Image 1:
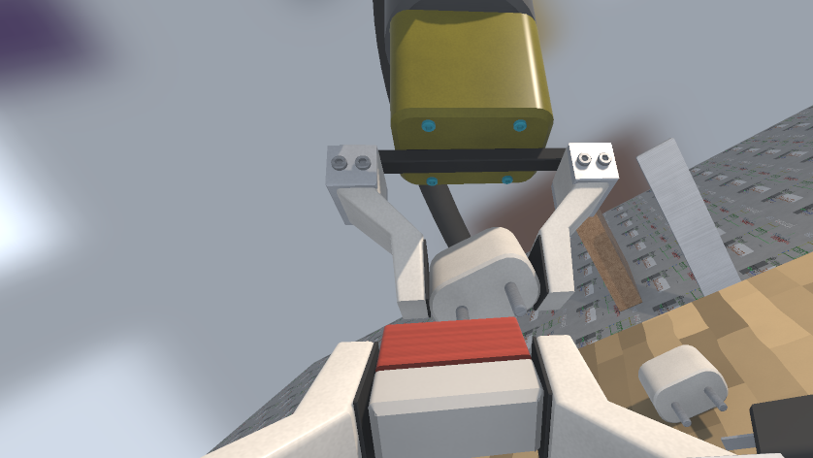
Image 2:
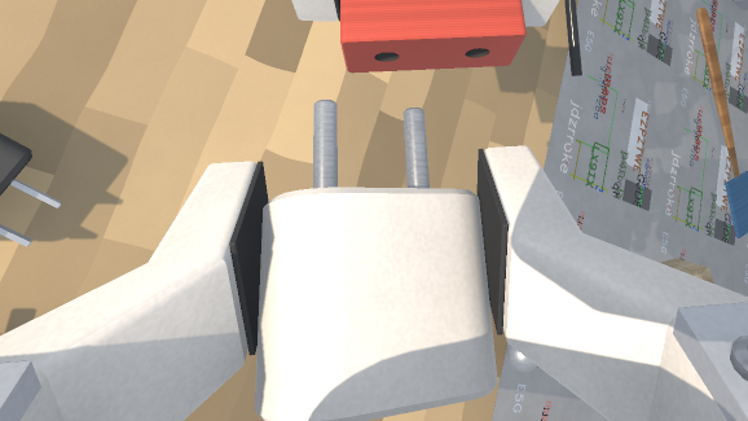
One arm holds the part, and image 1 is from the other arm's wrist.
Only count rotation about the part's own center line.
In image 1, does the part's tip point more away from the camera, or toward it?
toward
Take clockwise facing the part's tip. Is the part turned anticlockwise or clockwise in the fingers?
anticlockwise
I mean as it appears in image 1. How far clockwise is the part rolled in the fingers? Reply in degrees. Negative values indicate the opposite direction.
-25.1
